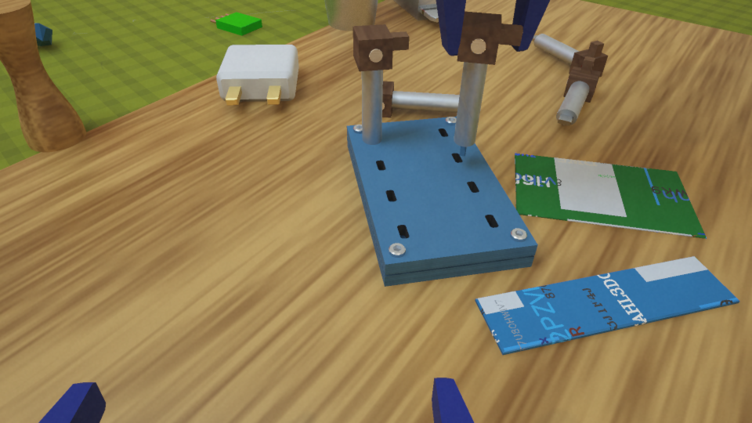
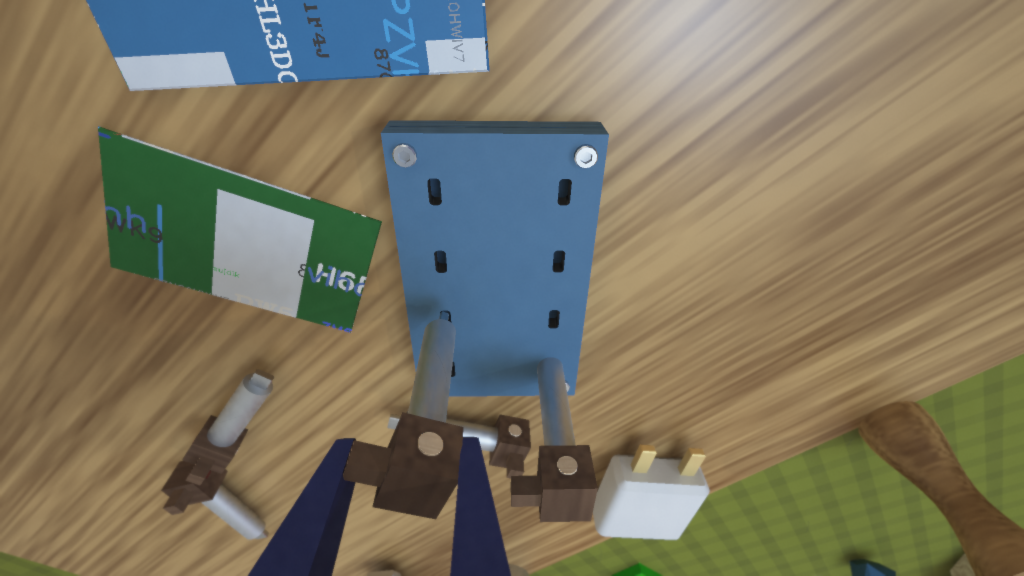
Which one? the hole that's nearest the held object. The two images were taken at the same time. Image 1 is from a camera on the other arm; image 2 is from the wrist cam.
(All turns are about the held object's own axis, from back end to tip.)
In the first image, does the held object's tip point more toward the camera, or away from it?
away

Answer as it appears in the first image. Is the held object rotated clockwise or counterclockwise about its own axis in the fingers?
clockwise
